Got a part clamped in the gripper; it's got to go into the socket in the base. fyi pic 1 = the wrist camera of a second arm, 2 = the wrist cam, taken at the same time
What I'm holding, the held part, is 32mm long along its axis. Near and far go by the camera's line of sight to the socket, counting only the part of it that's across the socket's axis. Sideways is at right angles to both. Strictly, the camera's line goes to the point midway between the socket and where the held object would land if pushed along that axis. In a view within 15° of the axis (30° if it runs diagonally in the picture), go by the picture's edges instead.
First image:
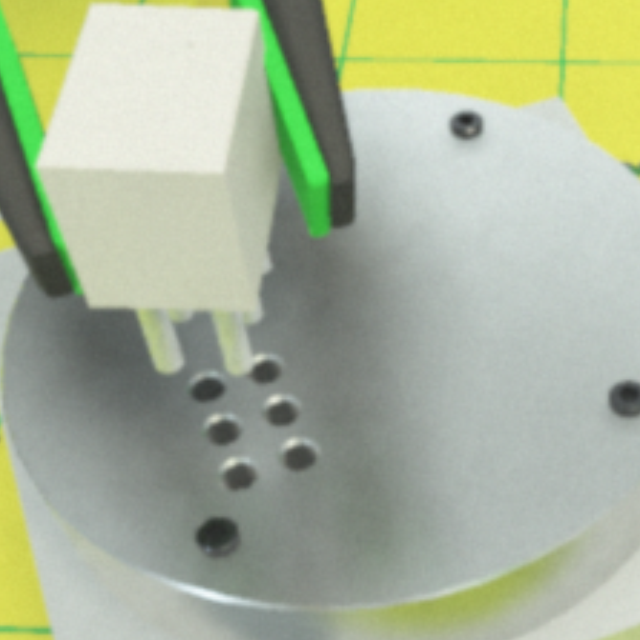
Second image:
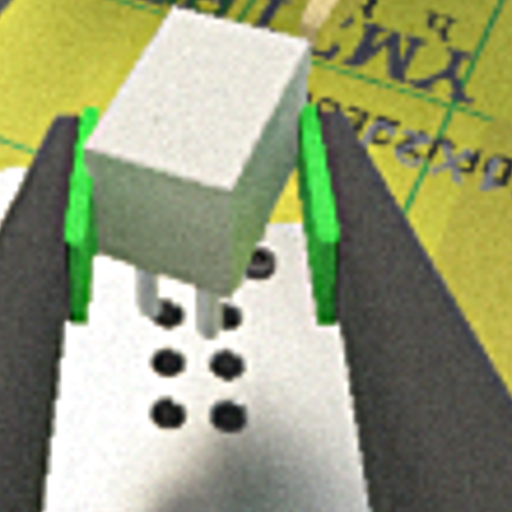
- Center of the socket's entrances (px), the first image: [251, 420]
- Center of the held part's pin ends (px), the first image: [214, 313]
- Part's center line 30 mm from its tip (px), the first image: [156, 96]
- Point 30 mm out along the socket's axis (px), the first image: [193, 250]
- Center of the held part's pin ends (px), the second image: [203, 271]
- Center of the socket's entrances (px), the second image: [197, 362]
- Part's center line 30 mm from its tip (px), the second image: [200, 102]
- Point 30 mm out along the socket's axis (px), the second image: [206, 219]
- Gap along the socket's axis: 20.0 mm
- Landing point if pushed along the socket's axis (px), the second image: [197, 363]
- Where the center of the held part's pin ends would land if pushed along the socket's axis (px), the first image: [251, 419]
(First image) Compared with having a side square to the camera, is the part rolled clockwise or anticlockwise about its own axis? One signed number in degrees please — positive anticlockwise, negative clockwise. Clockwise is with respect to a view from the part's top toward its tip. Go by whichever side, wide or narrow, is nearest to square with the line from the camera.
-19
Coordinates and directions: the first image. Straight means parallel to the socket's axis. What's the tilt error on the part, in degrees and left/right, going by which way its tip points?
3° left
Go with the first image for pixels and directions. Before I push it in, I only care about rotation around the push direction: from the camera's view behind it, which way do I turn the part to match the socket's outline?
Counterclockwise
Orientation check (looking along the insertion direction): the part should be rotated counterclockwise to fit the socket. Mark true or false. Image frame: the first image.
True
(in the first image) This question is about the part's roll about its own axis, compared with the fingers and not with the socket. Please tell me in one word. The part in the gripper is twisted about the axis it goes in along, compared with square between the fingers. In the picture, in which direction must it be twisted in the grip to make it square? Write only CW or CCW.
CCW
